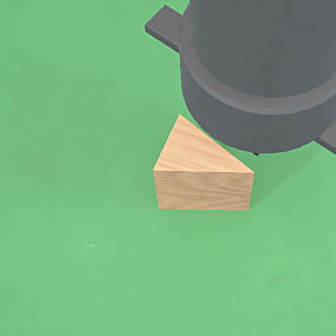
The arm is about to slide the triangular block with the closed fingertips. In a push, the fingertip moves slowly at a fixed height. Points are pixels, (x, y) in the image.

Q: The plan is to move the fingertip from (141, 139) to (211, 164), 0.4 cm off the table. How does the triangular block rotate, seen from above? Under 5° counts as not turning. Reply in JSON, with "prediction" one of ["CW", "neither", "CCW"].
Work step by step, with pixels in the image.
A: In the image, it goes mostly right.
The center of mass is at (195, 172). Projected to the push's height, it's at (196, 188).
The push's line passes above the center of mass.
Pushing right, above the center of mass, turns it clockwise.
Answer: {"prediction": "CW"}
